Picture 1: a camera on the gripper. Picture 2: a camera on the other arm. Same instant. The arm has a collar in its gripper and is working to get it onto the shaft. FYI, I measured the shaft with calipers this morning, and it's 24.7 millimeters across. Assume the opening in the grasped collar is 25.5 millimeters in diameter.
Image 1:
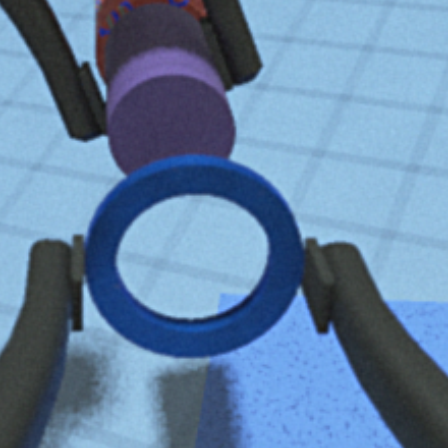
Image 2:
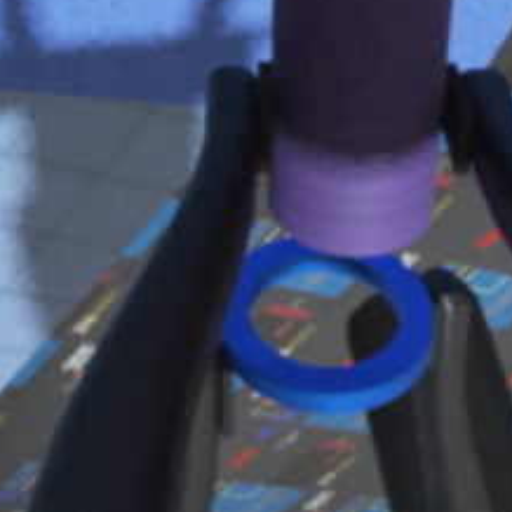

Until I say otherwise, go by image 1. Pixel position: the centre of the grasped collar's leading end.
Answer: (191,252)

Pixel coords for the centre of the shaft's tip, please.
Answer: (171,134)

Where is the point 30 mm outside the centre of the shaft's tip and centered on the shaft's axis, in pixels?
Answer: (184,203)

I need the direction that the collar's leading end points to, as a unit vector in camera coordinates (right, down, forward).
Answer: [0.01, -0.35, 0.94]

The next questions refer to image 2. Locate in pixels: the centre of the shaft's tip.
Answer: (350,198)

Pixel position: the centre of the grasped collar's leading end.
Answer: (325,306)

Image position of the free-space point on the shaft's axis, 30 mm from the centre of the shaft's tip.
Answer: (341,349)

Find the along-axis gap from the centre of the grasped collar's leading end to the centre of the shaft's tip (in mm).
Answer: 29.9

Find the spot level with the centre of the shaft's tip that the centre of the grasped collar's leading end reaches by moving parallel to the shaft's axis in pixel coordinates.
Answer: (332,160)

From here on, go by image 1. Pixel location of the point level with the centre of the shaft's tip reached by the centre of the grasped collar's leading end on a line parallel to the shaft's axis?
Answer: (178,178)

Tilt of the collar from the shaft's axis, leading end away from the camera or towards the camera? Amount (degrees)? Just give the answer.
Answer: 0°

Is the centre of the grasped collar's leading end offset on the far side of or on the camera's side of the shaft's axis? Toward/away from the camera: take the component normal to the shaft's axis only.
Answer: far side

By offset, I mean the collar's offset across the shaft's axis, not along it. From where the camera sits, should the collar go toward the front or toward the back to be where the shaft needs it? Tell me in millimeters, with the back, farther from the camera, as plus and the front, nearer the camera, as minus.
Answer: -9.3 mm
